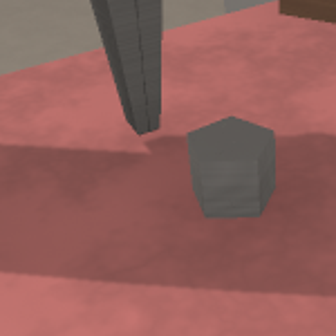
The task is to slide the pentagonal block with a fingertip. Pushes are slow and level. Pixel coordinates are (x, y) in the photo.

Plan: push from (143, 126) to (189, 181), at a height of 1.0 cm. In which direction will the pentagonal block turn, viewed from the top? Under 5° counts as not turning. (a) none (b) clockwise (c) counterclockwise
c
